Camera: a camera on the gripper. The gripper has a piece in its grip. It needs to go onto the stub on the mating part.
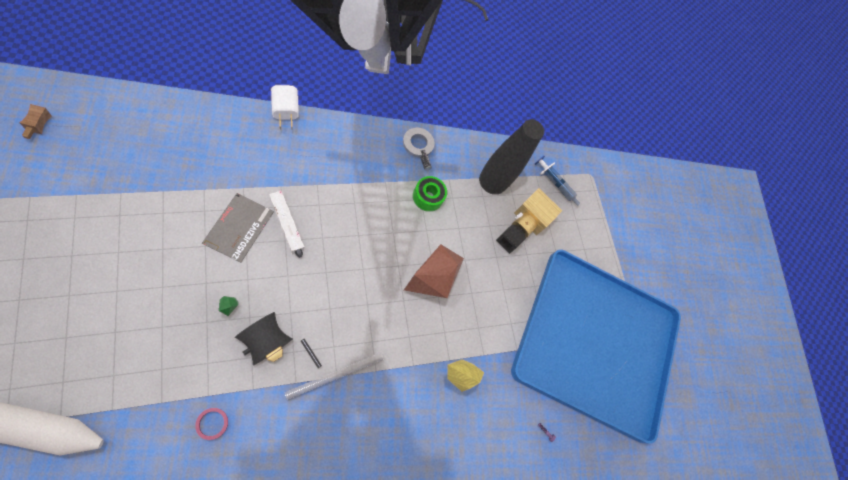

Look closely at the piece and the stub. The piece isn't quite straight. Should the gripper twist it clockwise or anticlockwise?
anticlockwise
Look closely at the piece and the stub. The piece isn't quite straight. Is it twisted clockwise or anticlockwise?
clockwise
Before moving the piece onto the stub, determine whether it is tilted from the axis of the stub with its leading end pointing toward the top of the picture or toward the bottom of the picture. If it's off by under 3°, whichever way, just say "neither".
down
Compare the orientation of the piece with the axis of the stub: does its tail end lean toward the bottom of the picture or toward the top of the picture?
up
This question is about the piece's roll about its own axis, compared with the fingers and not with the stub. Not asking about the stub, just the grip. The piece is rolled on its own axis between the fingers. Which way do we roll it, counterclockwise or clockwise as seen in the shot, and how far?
Counterclockwise, 6°
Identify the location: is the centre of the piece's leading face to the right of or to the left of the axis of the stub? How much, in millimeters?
left, 10.3 mm
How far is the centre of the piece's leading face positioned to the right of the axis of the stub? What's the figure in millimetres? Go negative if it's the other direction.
-10.3
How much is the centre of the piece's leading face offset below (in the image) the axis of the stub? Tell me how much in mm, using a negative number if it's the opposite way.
-0.3
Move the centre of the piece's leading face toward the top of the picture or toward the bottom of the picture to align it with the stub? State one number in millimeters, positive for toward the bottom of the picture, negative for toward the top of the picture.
0.3
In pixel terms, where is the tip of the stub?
(408, 51)
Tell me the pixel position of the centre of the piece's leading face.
(381, 51)
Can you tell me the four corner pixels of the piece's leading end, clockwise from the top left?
(373, 27), (393, 30), (388, 74), (369, 71)
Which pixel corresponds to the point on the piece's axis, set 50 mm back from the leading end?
(370, 32)
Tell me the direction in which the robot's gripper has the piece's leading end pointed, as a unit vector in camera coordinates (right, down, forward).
[-0.02, -0.27, 0.96]
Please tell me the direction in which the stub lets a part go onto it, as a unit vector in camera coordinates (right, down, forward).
[-0.02, -0.38, 0.92]
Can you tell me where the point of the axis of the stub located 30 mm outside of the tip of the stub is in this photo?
(408, 54)
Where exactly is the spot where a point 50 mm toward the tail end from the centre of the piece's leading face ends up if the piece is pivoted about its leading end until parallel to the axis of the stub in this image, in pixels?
(370, 56)
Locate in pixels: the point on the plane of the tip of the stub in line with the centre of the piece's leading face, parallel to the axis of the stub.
(381, 50)
